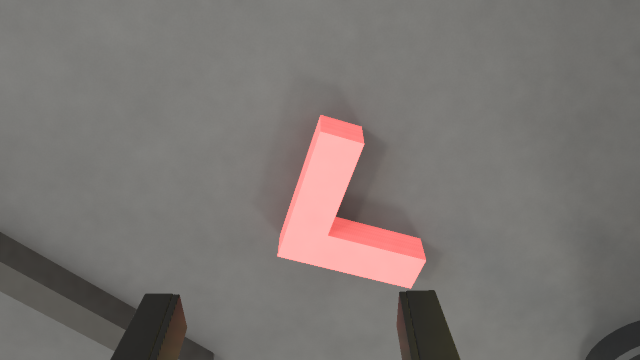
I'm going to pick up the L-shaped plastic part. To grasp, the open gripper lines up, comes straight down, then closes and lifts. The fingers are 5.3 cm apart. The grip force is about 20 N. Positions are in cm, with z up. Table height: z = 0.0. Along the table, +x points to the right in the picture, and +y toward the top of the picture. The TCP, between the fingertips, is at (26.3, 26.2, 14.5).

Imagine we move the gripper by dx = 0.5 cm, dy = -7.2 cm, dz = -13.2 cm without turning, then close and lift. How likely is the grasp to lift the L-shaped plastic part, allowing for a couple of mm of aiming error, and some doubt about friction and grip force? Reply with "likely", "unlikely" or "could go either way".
likely
